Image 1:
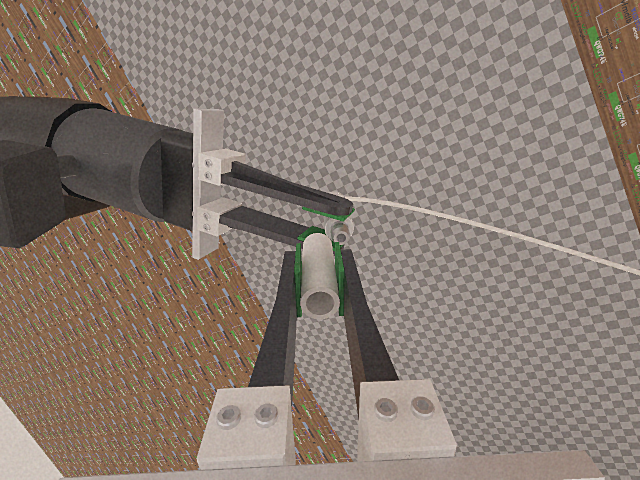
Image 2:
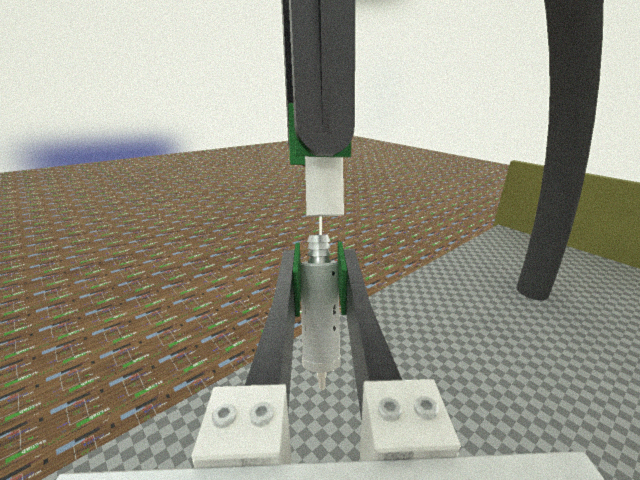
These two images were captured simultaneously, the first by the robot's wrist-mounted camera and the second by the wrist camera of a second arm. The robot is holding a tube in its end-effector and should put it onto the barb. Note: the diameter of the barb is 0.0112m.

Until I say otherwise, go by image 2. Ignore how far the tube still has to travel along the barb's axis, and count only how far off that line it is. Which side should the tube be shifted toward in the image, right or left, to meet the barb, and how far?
Left, 3.2 mm

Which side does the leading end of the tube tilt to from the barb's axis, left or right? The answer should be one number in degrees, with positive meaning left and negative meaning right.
0

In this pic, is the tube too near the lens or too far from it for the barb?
Too near

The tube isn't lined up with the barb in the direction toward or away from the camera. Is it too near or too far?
Too near
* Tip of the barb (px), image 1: (341, 238)
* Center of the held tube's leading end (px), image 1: (317, 246)
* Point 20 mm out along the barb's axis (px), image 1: (344, 254)
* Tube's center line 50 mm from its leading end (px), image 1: (320, 299)
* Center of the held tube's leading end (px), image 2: (325, 215)
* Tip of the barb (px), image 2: (318, 235)
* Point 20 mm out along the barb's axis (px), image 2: (317, 192)
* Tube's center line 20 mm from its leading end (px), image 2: (324, 168)
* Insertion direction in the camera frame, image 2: [0.02, 1.00, 0.03]
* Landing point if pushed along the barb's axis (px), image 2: (325, 235)
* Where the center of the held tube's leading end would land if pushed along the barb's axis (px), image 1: (317, 239)
